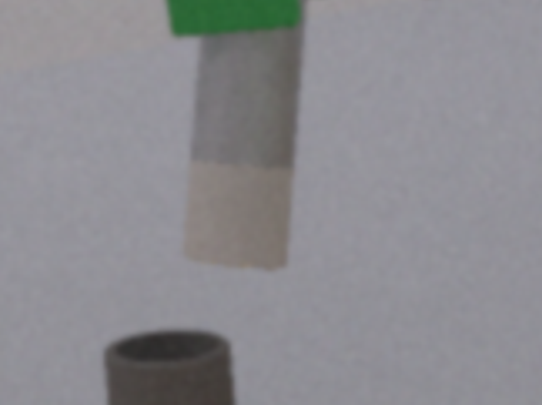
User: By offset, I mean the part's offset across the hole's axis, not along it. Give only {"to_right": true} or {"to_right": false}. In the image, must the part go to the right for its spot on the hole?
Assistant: {"to_right": false}

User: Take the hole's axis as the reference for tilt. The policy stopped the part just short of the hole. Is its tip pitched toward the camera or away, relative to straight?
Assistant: Its tip is pitched toward the camera.

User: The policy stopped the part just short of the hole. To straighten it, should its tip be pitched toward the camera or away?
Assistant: Its tip should be pitched away from the camera.

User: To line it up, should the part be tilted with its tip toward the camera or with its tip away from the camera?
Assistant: Tilt it 9° with its tip away from the camera.

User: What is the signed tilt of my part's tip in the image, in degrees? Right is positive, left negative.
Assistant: -9°

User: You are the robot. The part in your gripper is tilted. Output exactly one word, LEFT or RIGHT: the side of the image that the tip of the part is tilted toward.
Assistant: LEFT

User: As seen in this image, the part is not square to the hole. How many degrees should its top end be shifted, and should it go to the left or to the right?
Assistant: 9 degrees, to the left
